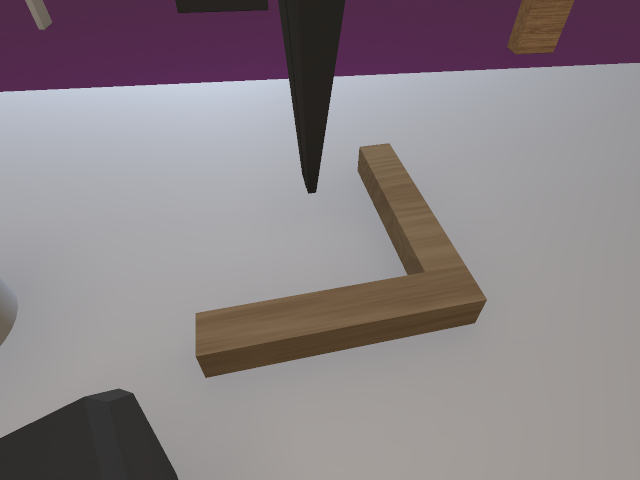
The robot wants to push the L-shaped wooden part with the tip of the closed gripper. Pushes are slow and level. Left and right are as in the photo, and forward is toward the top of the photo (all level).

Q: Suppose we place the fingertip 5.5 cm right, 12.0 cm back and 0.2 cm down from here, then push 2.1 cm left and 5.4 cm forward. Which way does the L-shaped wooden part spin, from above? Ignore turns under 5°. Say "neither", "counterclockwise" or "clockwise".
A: neither
